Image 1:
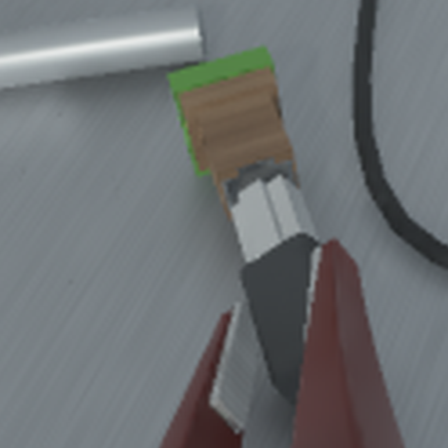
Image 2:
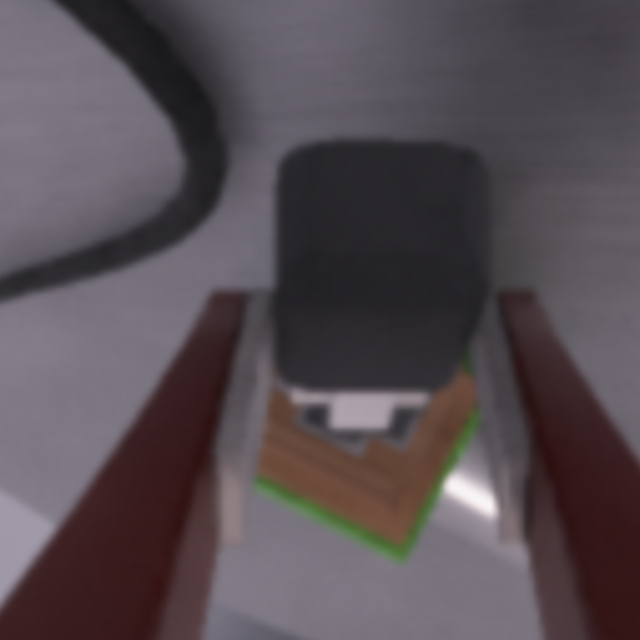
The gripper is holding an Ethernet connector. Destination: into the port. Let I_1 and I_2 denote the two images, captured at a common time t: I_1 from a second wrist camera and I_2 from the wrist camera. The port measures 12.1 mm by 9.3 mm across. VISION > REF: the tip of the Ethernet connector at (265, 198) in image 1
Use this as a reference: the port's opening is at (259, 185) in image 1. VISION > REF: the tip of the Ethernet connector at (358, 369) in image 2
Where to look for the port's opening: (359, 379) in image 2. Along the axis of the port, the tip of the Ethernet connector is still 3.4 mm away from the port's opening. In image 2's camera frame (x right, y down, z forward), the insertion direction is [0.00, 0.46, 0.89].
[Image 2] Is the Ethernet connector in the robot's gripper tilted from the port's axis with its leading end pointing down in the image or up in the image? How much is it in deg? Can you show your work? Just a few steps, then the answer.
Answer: Leading end at (358, 369)
30 mm back along its center line: (377, 263)
If it were straight, that would be at (355, 262)
The difference has a component of 1.5 px down in the image
At about 12.99 px/mm, that's 1.5 / 12.99 = 0.1 mm
Its rear end leans asin(0.1 / 30) = 0° that way
=> 0°
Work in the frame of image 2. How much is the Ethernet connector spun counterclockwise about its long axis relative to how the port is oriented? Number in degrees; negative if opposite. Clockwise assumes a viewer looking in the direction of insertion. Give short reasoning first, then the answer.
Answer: Across its leading end, its midline runs from (293, 368) to (423, 370)
Matched to the port, that would run from (301, 339) to (416, 398)
So it's rolled about 28° counterclockwise
=> 28
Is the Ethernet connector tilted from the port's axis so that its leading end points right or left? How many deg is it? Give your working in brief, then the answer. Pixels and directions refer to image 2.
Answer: Leading end at (358, 369)
30 mm back along its center line: (377, 263)
If it were straight, that would be at (355, 262)
The difference has a component of 21.8 px right
At about 13.77 px/mm, that's 21.8 / 13.77 = 1.6 mm
Its rear end leans asin(1.6 / 30) = 3° that way, so its leading end points left
=> left, 3°
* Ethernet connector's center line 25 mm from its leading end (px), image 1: (301, 309)
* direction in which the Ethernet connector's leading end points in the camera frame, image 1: [-0.30, -0.68, 0.67]
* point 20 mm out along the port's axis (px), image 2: (357, 316)
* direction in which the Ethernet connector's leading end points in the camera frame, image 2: [-0.05, 0.45, 0.89]
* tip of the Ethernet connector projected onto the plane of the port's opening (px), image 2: (358, 378)
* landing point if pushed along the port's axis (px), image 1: (260, 185)
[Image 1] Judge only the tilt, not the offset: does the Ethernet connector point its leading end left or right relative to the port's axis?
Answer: right
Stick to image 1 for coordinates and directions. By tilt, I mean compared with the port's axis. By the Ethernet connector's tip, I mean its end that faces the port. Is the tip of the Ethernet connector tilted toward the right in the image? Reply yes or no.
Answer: yes
